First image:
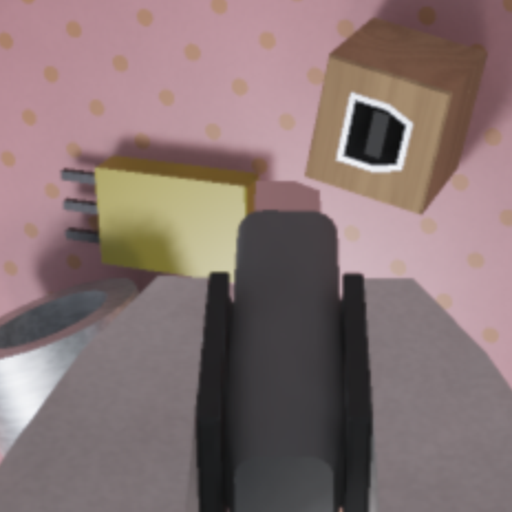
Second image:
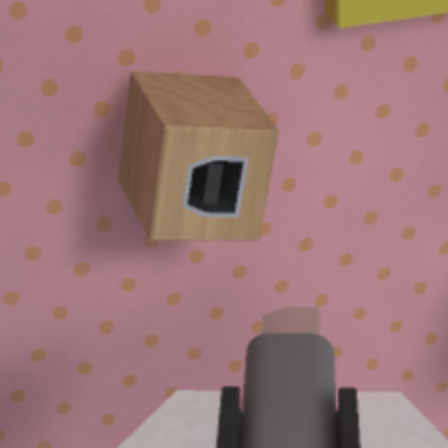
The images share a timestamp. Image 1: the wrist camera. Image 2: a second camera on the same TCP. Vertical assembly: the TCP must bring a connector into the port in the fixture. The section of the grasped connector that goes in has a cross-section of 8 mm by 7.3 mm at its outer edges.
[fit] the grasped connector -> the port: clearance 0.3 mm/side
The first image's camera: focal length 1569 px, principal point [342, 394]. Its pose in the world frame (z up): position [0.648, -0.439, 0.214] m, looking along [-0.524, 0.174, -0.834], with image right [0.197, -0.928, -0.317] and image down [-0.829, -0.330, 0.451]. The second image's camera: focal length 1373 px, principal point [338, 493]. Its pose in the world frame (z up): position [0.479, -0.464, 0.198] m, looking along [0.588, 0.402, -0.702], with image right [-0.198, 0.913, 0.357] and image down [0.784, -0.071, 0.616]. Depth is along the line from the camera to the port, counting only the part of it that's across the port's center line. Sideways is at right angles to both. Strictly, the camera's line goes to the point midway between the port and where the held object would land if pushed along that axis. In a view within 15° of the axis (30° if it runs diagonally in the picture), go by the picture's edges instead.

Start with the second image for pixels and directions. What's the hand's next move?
Swing the connector's tail end 15 degrees to the right and 15 degrees away from the viewer, pivoting on its leading end. Turn it 10 degrees clockwise, as seen from its tail end. Shift the connector 2 mm to the right and 2 mm toward the viewer. Then push it straight in.
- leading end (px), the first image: [288, 211]
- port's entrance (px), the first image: [375, 136]
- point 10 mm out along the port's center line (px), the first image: [352, 160]
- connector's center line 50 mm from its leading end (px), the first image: [284, 477]
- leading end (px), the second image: [290, 333]
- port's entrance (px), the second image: [214, 186]
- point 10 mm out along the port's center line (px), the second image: [235, 218]
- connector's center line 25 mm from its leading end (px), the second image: [289, 435]
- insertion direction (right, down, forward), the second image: [-0.36, -0.62, 0.70]
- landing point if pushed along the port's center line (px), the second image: [210, 205]
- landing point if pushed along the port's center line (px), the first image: [380, 116]
